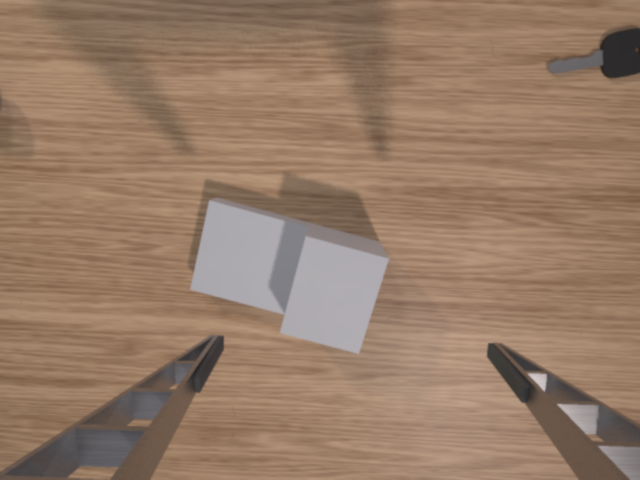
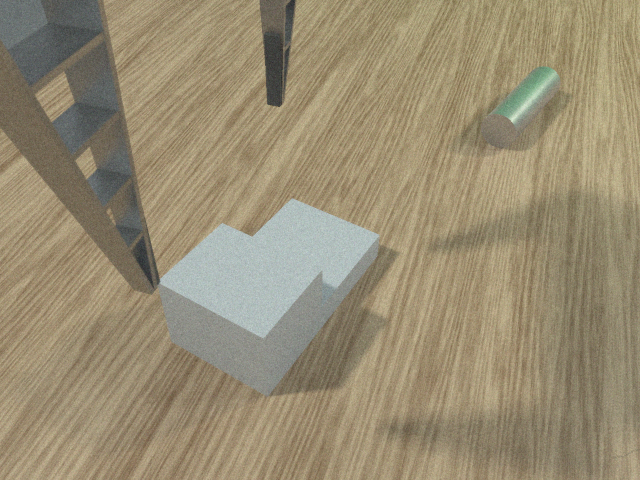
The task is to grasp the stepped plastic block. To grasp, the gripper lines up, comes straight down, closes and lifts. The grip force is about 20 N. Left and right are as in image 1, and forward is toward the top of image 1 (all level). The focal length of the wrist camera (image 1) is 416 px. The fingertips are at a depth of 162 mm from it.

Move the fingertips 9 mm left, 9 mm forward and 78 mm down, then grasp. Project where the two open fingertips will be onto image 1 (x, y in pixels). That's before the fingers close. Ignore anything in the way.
(243, 267) and (422, 271)

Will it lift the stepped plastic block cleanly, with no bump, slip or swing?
Yes.
